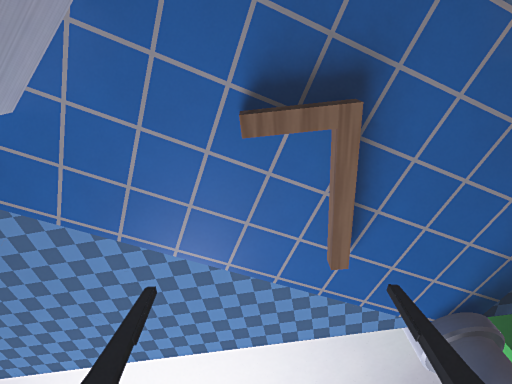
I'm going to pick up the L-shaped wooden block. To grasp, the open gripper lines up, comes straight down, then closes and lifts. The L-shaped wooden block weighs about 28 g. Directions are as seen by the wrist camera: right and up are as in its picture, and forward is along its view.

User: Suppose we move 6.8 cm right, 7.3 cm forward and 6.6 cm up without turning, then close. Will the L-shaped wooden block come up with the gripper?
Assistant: Yes

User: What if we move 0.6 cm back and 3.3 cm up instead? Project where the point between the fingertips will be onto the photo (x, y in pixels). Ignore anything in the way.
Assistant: (273, 219)

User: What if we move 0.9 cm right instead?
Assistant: (292, 288)

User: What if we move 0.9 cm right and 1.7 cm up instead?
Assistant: (291, 252)

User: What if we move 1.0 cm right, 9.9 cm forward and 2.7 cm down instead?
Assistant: (277, 276)

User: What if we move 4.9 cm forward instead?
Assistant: (267, 260)

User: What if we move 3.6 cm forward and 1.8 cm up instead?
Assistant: (269, 236)

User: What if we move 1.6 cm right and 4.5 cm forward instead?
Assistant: (293, 262)
